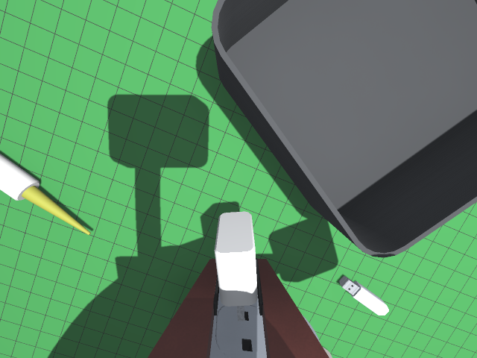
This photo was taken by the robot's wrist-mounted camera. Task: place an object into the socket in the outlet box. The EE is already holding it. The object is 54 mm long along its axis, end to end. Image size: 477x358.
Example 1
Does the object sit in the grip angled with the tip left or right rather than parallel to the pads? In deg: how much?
4° right
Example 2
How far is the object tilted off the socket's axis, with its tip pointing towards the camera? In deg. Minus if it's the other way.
-13
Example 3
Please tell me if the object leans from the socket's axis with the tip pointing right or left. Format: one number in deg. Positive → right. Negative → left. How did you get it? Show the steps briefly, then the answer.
Tip at (240, 301)
50 mm back along its center line: (235, 234)
If it were straight, that would be at (255, 228)
The difference has a component of 17.4 px left
At about 1.72 px/mm, that's 17.4 / 1.72 = 10.1 mm
Its back end leans asin(10.1 / 50) = 12° that way, so its tip points right
Answer: 12
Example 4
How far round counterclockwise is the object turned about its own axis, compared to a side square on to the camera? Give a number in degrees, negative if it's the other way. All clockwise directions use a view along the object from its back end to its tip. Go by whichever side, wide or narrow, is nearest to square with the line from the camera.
-3
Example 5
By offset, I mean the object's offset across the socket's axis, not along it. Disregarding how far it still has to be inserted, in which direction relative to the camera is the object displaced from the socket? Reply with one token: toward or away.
away
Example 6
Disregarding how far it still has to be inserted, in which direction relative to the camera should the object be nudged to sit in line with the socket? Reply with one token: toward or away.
toward
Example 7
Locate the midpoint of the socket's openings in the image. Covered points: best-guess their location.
(245, 329)
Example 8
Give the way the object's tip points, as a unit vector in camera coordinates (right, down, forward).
[0.07, 0.93, 0.36]
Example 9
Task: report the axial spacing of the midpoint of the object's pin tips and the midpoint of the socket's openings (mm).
9.1
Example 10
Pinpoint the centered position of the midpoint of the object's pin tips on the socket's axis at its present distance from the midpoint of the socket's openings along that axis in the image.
(248, 315)
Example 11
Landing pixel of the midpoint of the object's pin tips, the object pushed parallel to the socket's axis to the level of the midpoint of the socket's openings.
(238, 313)
